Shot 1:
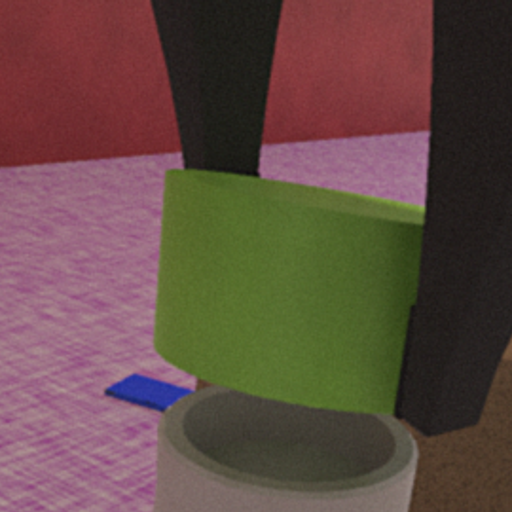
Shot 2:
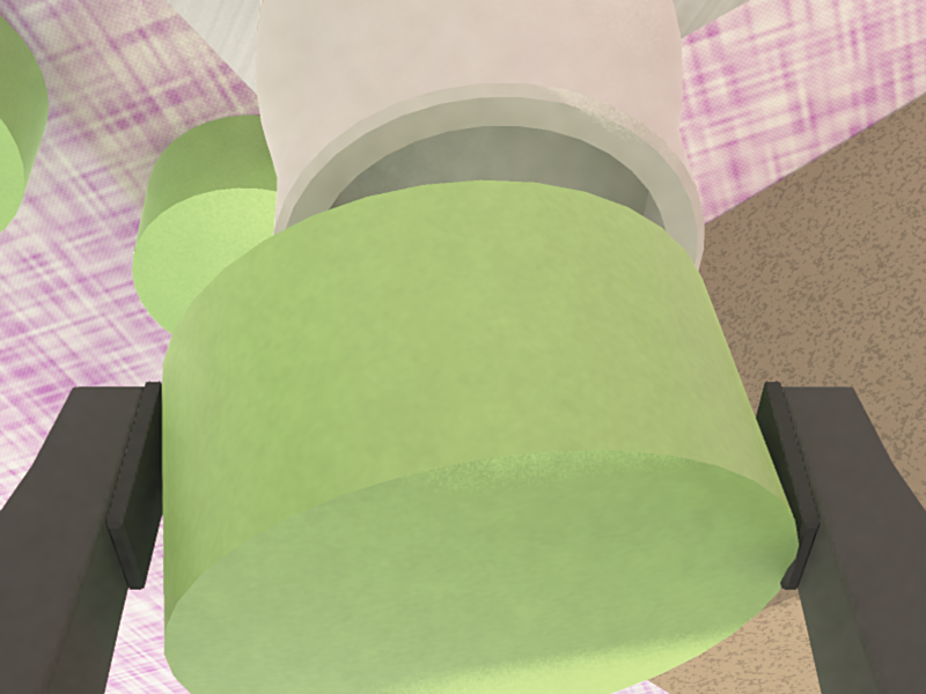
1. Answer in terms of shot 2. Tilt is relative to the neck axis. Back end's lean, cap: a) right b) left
a
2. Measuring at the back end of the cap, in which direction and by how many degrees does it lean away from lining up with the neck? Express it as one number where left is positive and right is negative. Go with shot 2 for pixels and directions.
-5.6°
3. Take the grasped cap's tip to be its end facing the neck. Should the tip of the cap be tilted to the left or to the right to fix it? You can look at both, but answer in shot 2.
The tip should be tilted to the right.
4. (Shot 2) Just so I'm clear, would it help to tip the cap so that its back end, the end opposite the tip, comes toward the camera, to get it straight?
Yes
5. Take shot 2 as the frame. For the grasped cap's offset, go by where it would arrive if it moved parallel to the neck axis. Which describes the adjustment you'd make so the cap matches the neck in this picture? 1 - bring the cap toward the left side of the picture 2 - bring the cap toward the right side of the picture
2
